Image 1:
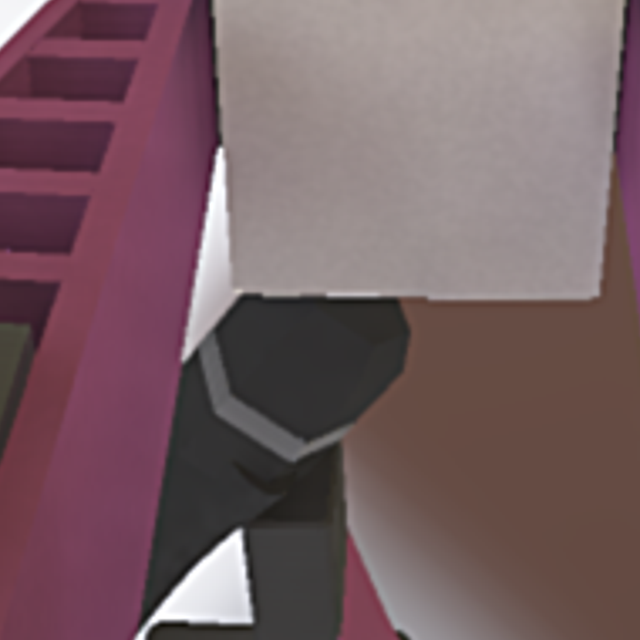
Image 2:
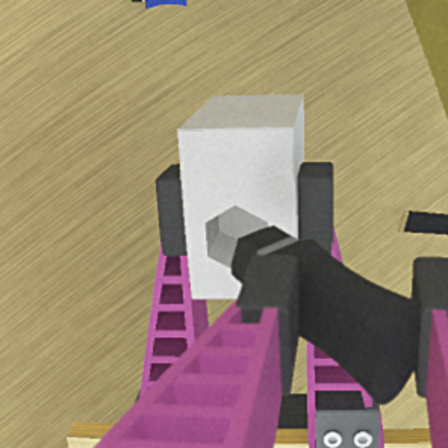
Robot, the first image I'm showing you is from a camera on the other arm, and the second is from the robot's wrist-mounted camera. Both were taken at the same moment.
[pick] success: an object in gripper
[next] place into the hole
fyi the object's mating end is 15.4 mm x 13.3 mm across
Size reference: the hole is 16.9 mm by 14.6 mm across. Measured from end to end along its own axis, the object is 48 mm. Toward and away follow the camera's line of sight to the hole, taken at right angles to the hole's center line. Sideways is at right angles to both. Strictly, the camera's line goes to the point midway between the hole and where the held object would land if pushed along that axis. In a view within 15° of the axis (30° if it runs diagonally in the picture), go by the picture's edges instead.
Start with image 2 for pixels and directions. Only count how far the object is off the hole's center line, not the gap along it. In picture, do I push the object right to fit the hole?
No

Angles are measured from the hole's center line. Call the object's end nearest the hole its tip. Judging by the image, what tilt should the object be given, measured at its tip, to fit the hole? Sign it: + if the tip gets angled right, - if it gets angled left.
32.3°

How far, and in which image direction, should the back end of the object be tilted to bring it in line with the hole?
32.3° to the left

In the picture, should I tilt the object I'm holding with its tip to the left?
No

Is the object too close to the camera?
Yes.

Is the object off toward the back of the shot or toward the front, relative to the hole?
Toward the front

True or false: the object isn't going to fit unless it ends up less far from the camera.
False

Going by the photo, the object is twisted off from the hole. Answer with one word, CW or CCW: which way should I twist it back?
CCW
